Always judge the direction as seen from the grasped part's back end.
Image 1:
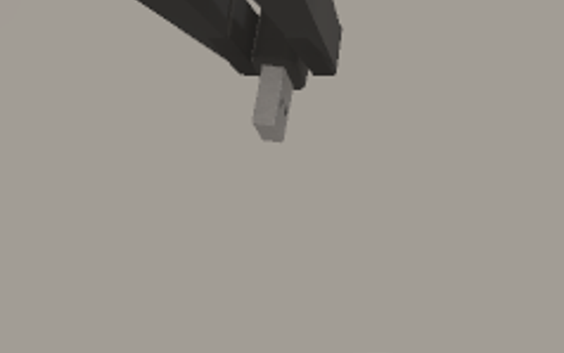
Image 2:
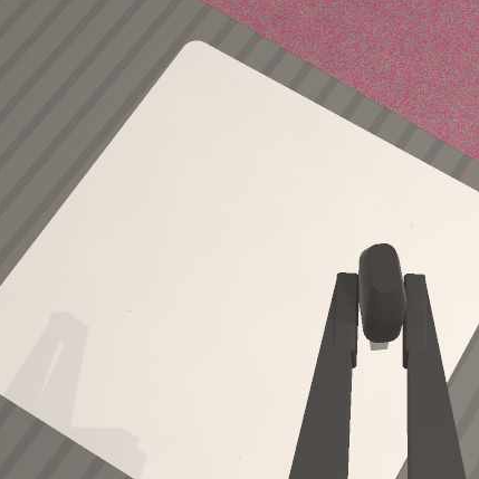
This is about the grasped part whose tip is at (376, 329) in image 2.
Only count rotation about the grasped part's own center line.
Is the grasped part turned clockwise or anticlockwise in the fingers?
anticlockwise
